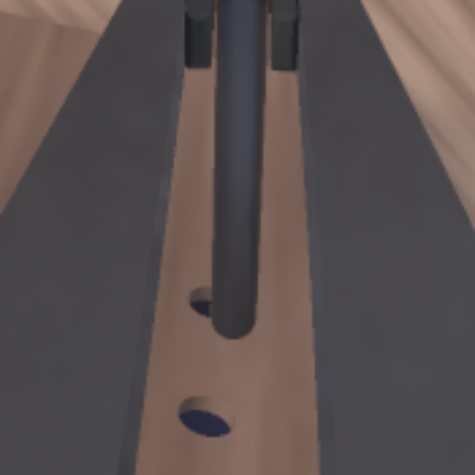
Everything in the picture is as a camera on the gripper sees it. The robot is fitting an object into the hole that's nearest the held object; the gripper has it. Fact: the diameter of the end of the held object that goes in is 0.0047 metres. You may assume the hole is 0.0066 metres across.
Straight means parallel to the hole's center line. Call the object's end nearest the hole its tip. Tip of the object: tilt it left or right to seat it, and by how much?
Left by 12°
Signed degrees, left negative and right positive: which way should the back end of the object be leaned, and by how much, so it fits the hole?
+12°
